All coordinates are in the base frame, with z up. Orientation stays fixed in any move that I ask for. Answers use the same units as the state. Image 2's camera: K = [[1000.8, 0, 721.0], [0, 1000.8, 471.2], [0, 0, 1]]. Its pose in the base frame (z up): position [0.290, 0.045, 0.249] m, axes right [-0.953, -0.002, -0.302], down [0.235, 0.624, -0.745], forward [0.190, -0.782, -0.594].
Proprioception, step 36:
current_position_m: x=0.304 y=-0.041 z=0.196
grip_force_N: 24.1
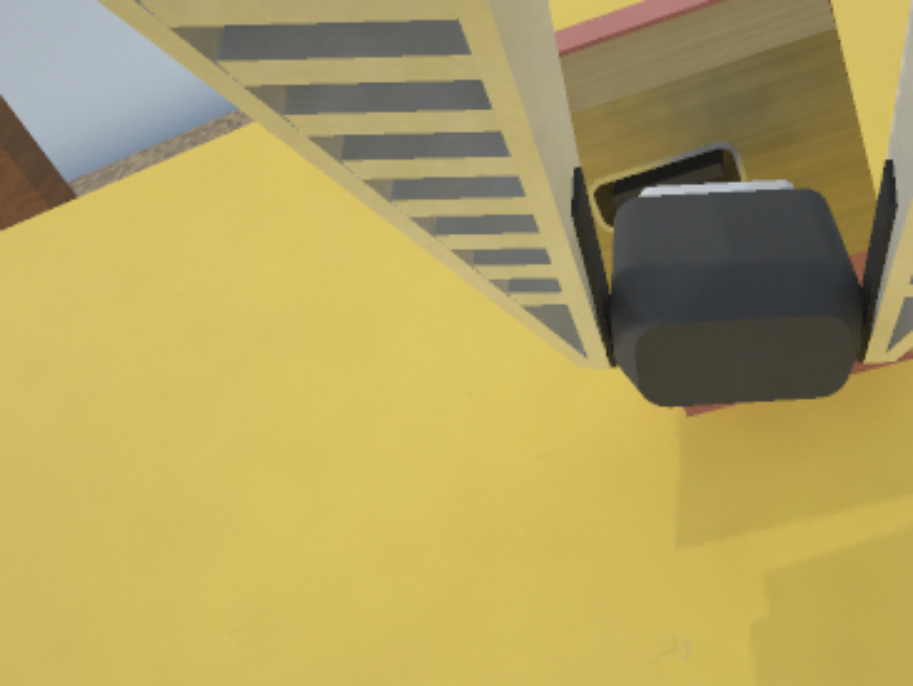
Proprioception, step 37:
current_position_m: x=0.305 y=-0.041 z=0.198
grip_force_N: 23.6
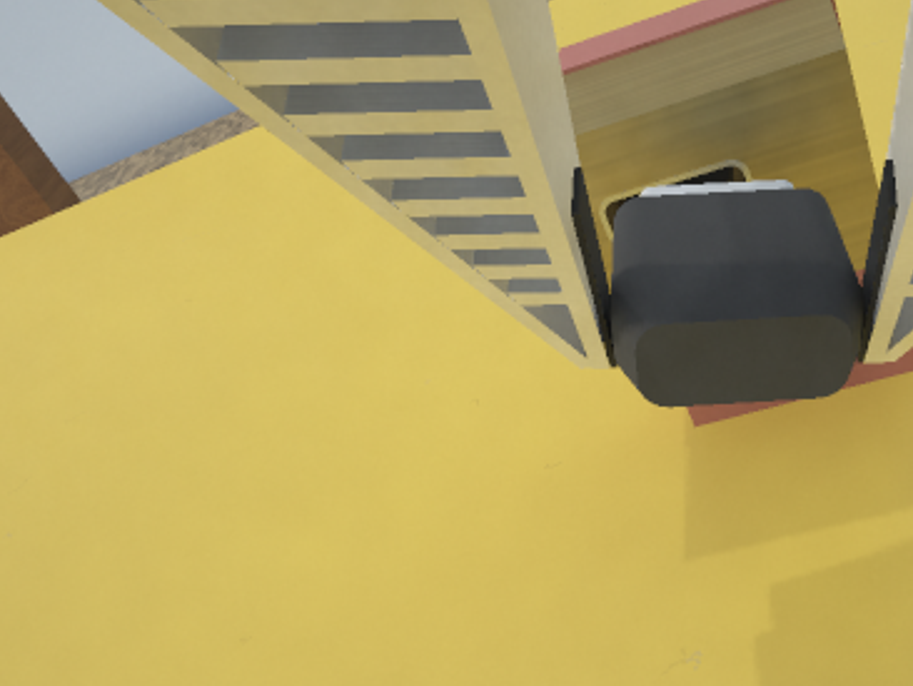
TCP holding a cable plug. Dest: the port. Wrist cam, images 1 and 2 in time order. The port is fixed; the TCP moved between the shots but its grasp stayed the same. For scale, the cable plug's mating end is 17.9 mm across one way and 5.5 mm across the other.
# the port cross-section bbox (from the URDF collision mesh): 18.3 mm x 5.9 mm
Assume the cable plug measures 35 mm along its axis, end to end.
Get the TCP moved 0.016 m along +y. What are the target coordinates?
x=0.305 y=-0.025 z=0.198

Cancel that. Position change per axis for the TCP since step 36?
x=0.001 y=0.000 z=0.002
